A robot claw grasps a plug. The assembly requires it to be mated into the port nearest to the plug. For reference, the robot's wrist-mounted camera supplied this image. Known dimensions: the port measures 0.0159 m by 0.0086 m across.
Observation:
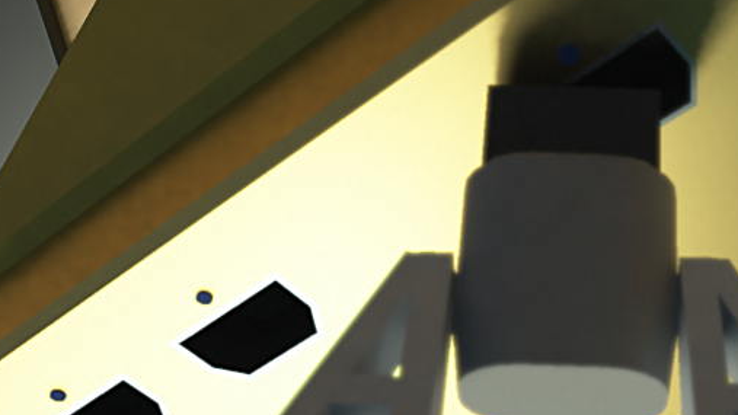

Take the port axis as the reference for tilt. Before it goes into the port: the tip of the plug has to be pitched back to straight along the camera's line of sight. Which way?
Away from the lens
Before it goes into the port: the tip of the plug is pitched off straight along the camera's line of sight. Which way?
Toward the lens
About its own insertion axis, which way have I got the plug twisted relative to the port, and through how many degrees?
Clockwise, through 40 degrees.
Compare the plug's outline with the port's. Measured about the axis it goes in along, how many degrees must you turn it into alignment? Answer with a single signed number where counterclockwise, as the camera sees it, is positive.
+40 degrees
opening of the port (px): [616, 102]
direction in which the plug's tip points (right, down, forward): [0.02, -0.85, 0.53]
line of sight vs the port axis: 36°
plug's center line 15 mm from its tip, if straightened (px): [571, 217]
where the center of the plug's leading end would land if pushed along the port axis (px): [573, 102]
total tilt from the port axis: 19°
